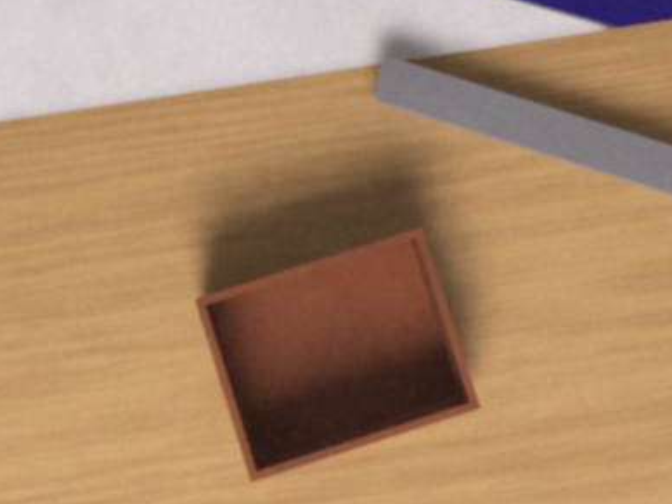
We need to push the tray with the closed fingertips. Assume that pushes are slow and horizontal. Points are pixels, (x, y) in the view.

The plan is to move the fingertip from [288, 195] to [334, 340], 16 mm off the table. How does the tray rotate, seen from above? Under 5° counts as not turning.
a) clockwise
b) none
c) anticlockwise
b
